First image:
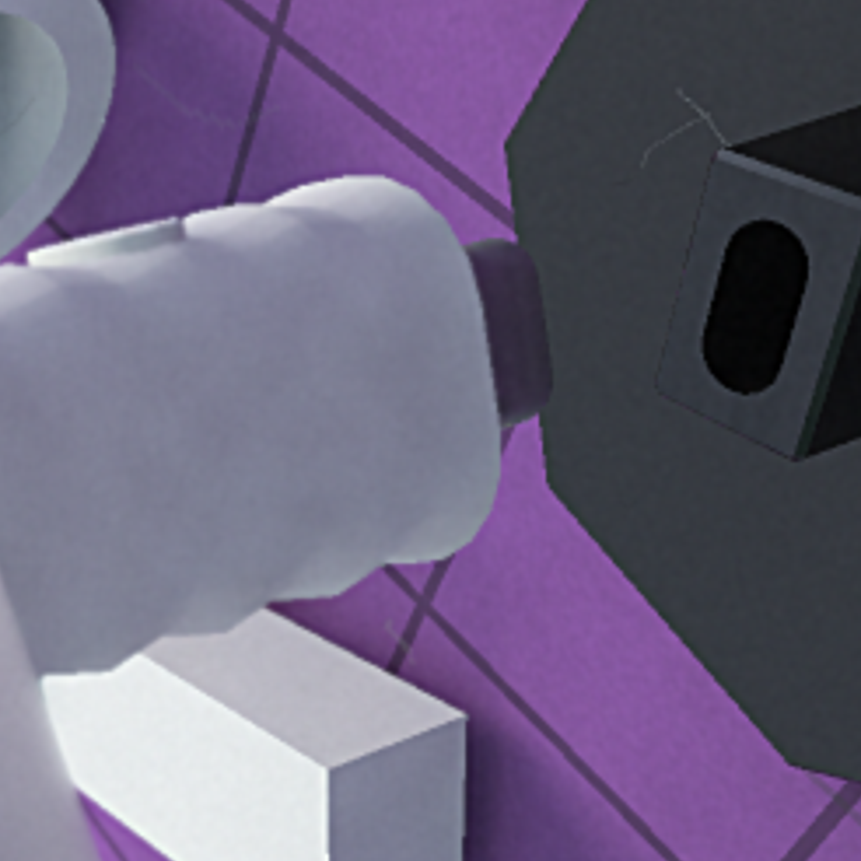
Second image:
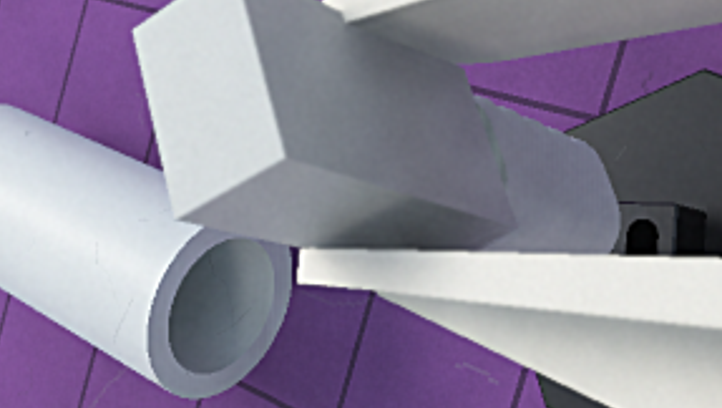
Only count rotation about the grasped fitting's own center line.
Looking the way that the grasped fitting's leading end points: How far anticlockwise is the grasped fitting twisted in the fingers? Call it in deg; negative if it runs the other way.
+26

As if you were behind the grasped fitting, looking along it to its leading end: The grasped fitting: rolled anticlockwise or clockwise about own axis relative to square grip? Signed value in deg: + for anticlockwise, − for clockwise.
+26

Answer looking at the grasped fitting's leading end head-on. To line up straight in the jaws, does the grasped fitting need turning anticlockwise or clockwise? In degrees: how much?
Anticlockwise, 26 degrees
